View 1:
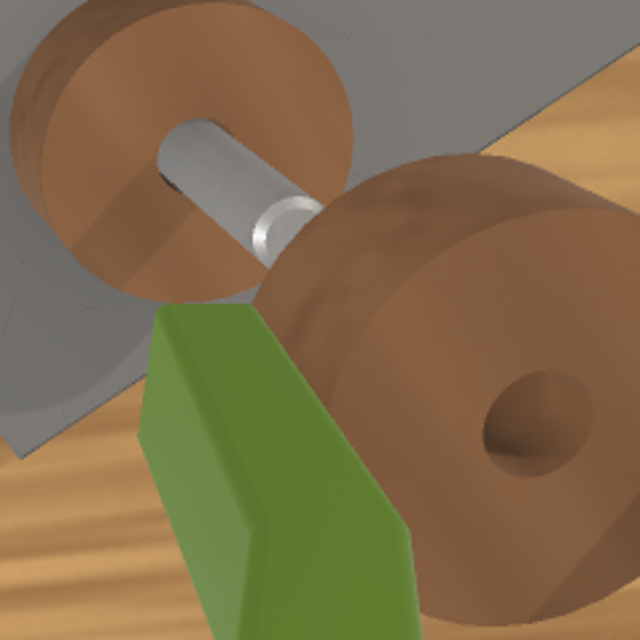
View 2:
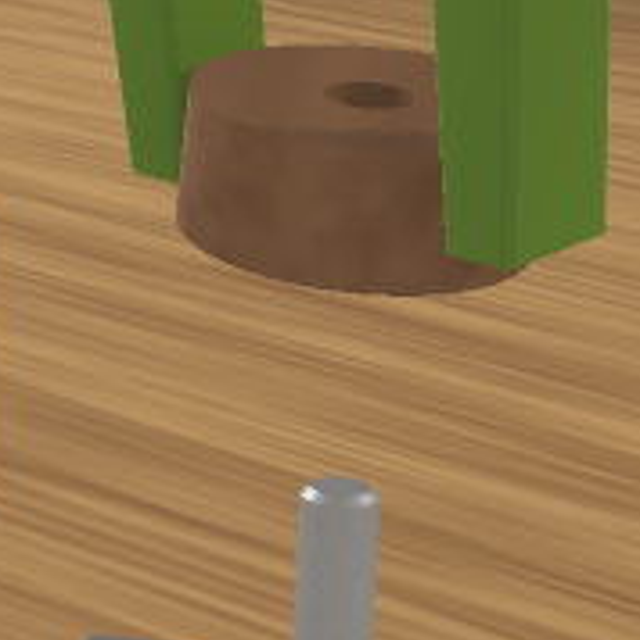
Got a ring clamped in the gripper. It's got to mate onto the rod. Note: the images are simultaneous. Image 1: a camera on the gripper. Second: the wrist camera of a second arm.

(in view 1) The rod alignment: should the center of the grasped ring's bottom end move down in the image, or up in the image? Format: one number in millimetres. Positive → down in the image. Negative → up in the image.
-1

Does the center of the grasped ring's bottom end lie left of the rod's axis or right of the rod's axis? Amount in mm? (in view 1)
right, 1 mm

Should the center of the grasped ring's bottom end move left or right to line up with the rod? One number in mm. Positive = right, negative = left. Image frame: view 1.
-1

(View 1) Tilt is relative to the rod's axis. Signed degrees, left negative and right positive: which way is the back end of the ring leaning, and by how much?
+6°

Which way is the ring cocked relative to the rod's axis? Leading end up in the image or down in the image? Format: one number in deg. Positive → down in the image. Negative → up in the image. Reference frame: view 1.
0
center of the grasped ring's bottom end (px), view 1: (431, 351)
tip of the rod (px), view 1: (296, 238)
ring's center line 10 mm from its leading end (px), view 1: (515, 409)
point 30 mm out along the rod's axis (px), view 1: (473, 382)
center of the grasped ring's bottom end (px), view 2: (351, 235)
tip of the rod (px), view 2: (340, 486)
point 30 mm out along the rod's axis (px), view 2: (356, 151)
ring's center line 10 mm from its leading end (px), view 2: (365, 123)
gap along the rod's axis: 23 mm
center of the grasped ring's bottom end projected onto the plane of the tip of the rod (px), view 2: (339, 489)
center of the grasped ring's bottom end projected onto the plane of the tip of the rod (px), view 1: (302, 245)

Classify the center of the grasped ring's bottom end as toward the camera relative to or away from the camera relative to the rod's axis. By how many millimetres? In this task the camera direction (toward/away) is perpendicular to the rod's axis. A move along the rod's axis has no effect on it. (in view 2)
toward, 1 mm
